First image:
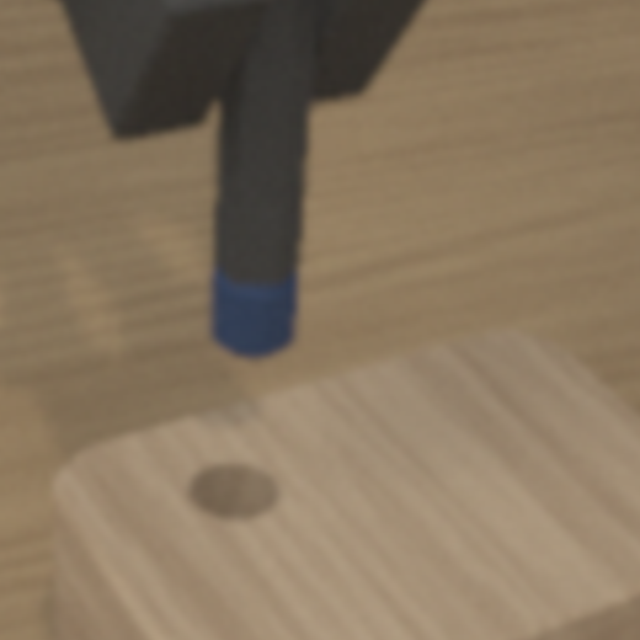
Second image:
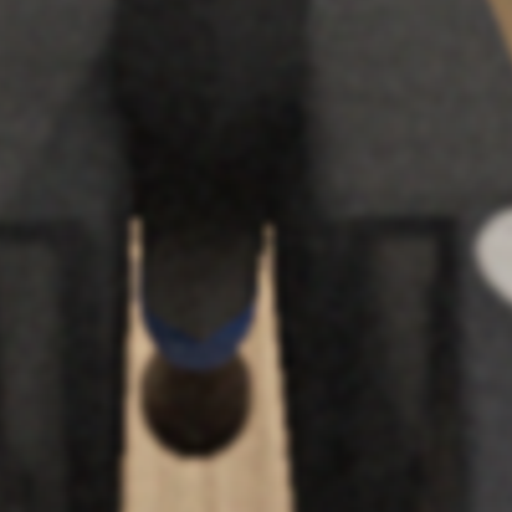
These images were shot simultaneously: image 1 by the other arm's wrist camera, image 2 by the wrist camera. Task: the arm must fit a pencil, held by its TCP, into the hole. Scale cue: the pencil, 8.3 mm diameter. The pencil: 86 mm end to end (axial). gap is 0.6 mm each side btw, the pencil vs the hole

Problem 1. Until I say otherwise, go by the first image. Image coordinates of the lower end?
(252, 340)

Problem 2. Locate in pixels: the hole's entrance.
(234, 490)

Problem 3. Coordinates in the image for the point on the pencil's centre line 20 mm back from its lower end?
(262, 159)

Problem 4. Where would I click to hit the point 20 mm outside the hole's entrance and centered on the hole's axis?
(242, 331)

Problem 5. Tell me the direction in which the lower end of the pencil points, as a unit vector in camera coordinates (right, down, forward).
[0.00, 0.81, 0.58]

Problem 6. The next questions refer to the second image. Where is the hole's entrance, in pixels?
(196, 392)

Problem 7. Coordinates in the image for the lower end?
(197, 303)

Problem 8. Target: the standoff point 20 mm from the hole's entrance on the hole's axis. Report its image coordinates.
(198, 337)

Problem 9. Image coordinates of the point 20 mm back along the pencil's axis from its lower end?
(200, 220)

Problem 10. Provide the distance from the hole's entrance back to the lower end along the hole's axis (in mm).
20.2

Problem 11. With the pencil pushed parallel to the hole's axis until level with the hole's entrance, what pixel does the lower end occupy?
(195, 363)

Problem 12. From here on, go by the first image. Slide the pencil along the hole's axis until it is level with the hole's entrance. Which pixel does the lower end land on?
(243, 502)

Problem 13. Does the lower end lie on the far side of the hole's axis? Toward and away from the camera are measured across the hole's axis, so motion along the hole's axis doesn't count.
No

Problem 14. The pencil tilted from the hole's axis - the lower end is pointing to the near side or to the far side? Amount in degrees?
0 deg
